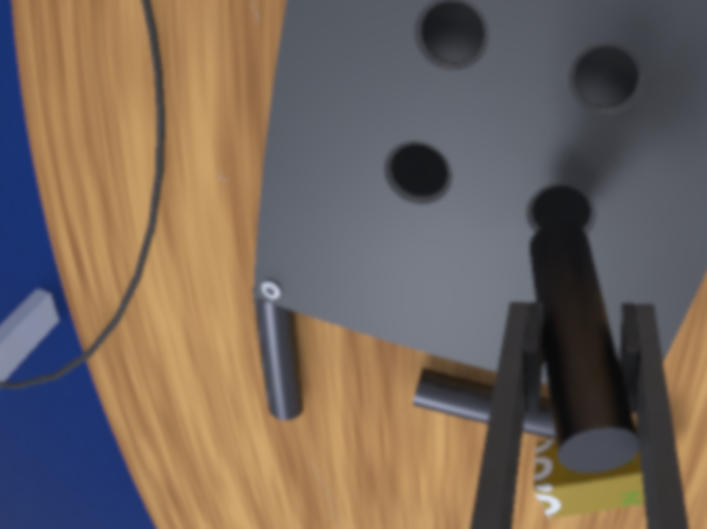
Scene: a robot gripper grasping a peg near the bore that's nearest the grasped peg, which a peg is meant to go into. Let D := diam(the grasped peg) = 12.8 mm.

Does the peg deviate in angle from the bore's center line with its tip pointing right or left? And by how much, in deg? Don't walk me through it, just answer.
9° left
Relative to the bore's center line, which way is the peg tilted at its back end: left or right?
right
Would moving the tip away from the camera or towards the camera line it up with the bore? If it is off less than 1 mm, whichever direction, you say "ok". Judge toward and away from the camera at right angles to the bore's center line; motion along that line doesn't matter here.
ok
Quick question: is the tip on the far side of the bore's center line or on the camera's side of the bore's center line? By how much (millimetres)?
0.2 mm to the far side
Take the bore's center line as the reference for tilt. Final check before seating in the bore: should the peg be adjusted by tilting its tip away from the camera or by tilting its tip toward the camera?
It should be adjusted by tilting its tip 7° away from the camera.
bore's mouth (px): (561, 214)
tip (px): (559, 245)
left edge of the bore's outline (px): (531, 211)
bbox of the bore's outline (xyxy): [531, 187, 591, 239]
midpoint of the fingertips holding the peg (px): (581, 333)
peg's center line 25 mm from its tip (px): (575, 332)
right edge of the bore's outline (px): (591, 216)
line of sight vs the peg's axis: 40°
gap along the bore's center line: 13.1 mm
